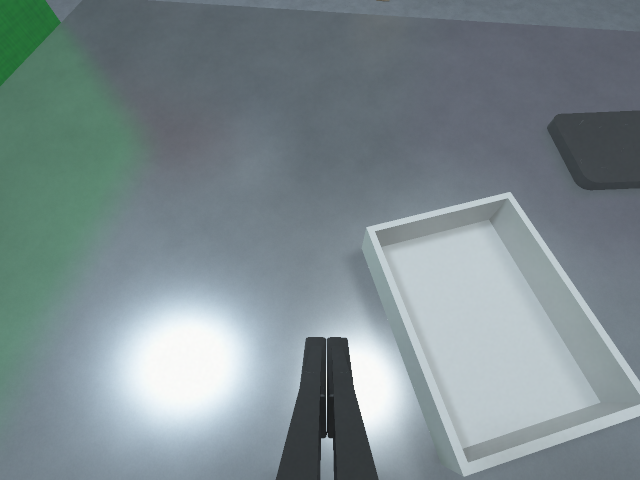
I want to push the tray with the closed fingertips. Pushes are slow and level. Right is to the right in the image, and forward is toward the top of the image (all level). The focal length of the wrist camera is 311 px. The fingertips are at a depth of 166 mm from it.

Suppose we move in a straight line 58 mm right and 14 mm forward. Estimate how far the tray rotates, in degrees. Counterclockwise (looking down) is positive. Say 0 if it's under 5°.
0

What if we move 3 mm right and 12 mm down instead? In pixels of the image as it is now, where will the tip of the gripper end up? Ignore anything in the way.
[331, 356]

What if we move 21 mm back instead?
[327, 397]

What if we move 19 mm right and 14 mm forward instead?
[360, 327]

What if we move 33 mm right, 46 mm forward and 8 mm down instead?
[378, 277]

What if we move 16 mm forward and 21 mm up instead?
[326, 315]

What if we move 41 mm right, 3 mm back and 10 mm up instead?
[409, 357]
